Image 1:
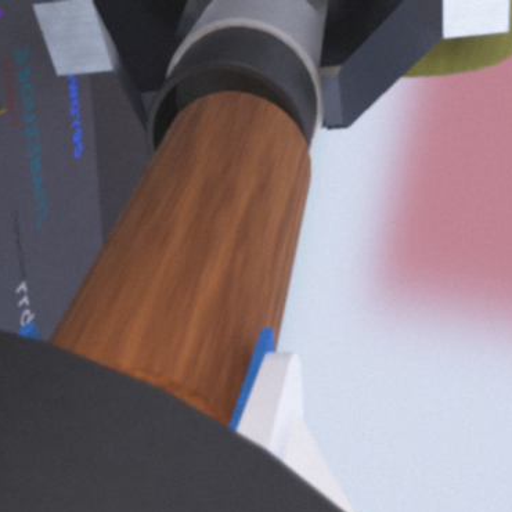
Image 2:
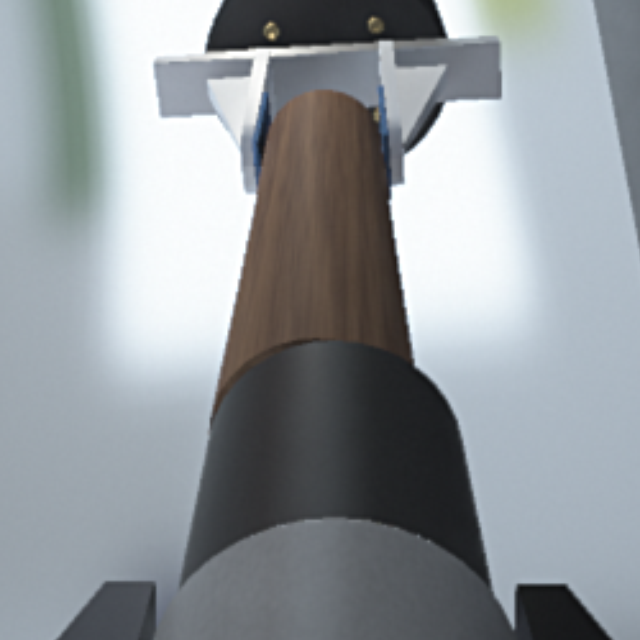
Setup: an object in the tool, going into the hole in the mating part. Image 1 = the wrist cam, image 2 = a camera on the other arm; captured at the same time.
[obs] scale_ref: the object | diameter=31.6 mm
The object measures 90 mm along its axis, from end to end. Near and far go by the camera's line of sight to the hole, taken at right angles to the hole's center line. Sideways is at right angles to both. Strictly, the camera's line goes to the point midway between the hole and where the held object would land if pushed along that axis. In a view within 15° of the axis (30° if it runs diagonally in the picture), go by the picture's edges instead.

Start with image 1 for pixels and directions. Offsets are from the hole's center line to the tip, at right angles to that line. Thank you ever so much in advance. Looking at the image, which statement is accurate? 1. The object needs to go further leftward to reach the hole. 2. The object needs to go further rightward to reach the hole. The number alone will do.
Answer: 1
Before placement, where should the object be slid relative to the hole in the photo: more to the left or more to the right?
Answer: It should be slid more to the left.
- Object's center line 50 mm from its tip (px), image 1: (190, 293)
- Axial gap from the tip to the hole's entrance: 5.3 mm
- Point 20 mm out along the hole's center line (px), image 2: (335, 343)
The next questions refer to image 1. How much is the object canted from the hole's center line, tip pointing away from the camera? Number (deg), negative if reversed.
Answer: 0
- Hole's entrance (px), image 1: (226, 145)
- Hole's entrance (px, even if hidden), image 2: (335, 454)
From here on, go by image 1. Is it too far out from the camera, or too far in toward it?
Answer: Too far out from the camera, 0.9 mm.
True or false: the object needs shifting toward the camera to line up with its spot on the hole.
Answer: True
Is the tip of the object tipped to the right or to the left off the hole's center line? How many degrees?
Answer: 0°
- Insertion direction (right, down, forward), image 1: [0.09, -0.63, 0.77]
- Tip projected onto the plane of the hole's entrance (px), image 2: (315, 472)
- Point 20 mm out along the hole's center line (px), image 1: (209, 185)
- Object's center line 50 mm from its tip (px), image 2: (322, 231)
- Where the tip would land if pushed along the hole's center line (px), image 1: (241, 156)
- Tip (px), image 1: (237, 166)
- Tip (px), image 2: (316, 437)
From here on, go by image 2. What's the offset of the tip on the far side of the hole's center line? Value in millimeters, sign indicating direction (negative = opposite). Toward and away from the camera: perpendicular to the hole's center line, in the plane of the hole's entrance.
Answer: 2.7
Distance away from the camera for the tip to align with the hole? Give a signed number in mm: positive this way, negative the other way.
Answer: -2.7
